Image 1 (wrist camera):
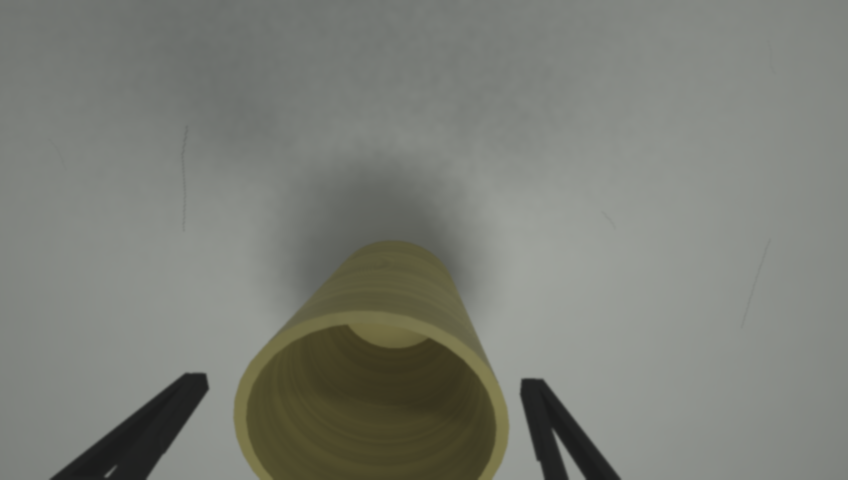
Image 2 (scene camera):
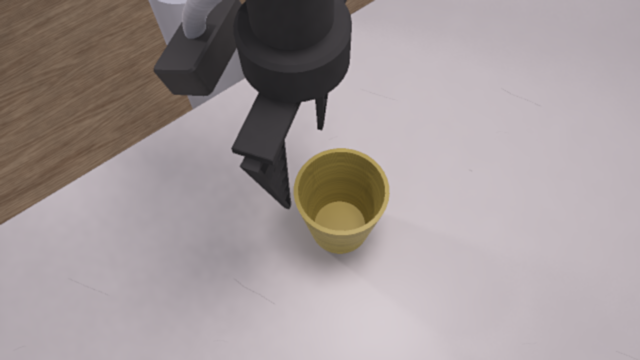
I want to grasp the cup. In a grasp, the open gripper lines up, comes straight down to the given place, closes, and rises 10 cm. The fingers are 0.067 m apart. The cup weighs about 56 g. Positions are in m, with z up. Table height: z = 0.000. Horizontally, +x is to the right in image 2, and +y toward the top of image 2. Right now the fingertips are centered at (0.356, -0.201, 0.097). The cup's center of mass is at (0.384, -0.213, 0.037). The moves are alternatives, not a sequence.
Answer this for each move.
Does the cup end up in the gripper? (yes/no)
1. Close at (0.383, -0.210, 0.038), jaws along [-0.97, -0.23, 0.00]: no
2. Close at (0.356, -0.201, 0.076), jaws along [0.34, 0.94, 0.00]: no
